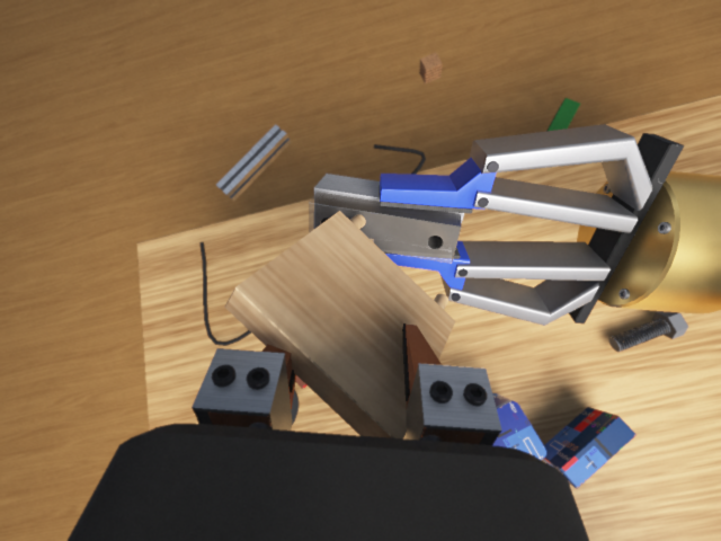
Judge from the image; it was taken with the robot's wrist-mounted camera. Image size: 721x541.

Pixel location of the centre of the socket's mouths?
(380, 233)

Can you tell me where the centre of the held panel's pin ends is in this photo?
(401, 259)

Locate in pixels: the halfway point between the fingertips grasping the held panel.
(354, 324)

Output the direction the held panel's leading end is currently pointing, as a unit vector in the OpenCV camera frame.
[0.46, -0.49, 0.75]

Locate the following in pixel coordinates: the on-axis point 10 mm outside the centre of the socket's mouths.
(376, 244)

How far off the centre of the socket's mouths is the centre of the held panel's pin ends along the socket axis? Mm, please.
10 mm

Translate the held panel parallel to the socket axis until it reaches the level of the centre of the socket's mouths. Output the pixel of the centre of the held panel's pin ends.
(403, 247)

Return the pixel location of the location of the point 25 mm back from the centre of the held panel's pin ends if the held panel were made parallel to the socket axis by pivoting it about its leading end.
(394, 293)

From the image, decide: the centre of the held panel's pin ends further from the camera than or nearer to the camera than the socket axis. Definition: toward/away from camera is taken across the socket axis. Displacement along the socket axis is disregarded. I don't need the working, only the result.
Further

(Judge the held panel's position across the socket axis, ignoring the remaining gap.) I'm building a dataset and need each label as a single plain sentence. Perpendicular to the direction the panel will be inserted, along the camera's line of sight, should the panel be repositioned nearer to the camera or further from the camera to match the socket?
It should be repositioned nearer to the camera.

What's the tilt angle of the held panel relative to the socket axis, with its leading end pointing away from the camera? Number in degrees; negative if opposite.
-3.0

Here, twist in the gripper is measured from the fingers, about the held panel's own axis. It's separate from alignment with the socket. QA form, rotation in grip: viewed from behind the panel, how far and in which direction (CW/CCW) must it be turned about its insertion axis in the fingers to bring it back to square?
31.3° CCW

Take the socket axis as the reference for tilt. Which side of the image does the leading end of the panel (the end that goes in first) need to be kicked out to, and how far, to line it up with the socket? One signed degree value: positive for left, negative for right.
15.5°

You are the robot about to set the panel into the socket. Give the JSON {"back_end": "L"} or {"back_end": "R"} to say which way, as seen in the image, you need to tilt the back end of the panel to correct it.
{"back_end": "R"}

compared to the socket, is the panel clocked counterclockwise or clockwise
clockwise

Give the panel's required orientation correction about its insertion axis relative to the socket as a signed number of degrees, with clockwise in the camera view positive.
-30.8°

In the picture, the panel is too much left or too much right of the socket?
Too much right

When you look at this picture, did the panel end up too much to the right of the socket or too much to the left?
right

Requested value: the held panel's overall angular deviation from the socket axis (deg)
15.8 degrees
